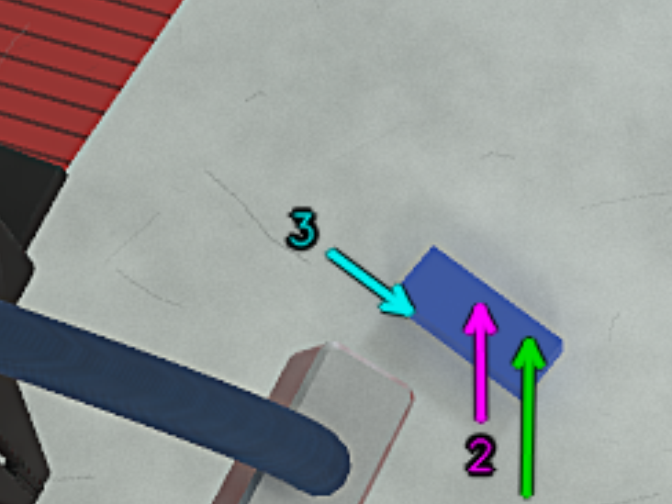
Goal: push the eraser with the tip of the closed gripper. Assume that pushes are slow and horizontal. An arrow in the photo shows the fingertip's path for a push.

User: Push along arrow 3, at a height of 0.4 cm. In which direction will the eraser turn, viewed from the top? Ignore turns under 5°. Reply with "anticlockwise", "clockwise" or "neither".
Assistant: anticlockwise
